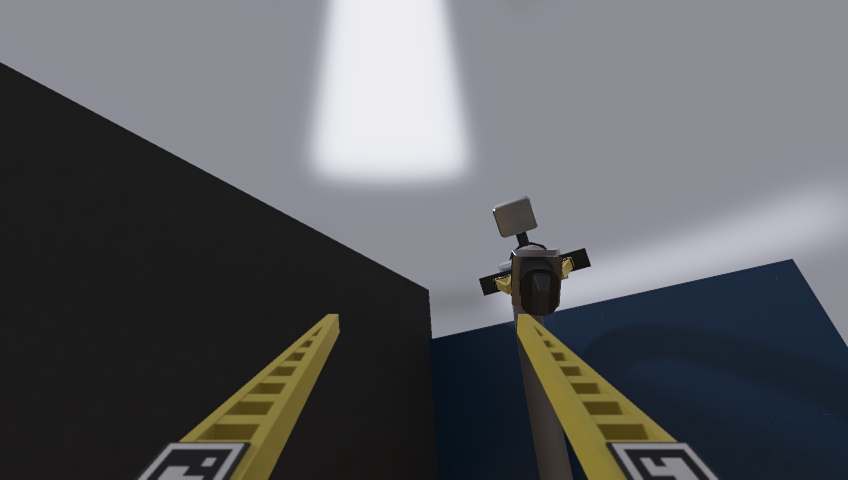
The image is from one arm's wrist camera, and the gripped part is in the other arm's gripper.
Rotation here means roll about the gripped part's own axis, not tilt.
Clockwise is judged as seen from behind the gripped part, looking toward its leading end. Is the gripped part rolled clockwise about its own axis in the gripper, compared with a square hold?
no
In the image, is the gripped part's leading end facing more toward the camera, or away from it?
toward
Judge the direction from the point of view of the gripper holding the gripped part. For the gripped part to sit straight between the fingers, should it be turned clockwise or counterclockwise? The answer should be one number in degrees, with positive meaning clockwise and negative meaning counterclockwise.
19
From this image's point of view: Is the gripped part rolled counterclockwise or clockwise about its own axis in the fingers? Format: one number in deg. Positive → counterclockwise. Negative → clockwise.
-19
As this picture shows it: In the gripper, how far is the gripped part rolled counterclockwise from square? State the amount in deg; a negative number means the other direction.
-19
